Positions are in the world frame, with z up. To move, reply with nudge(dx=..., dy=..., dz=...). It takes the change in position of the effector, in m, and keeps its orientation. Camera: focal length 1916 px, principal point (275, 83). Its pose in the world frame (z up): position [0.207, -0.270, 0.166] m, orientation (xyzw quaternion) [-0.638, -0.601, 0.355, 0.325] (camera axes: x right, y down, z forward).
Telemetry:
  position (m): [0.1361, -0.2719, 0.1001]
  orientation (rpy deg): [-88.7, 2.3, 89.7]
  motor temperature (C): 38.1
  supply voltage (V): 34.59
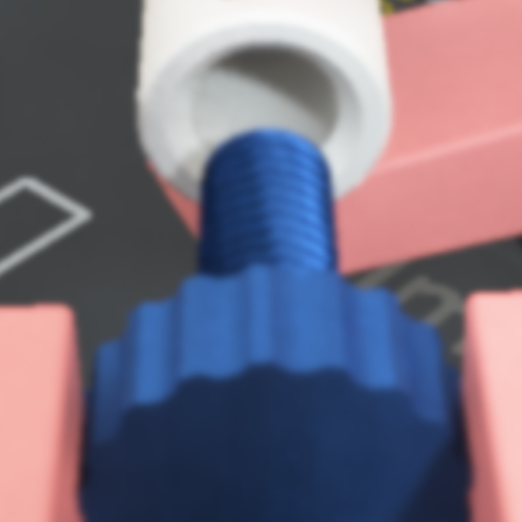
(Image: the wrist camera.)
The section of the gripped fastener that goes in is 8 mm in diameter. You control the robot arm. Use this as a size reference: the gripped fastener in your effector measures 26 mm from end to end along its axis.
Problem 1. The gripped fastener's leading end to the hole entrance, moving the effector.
nudge(dx=-0.0048, dy=0.0001, dz=0.0007)
